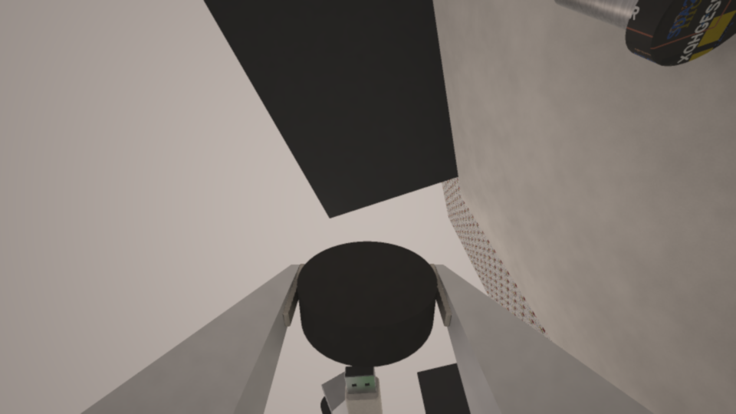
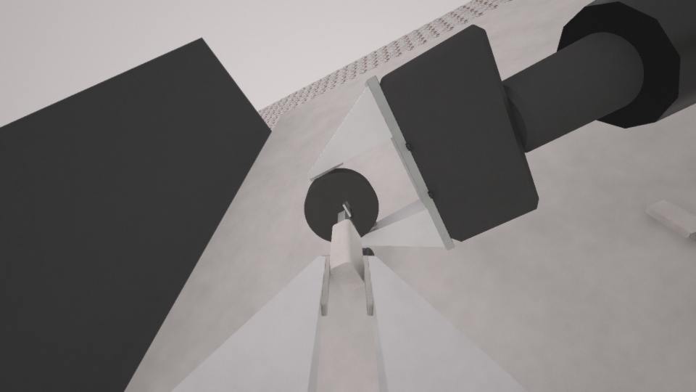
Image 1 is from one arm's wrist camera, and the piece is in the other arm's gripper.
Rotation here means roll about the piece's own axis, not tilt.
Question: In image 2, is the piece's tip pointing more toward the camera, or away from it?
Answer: away

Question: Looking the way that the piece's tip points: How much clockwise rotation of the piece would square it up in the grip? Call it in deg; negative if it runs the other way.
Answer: +28

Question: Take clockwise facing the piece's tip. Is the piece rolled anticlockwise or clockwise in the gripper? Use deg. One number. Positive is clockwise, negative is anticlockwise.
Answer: +28

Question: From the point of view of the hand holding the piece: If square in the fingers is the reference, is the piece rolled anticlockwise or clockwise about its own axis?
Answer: anticlockwise
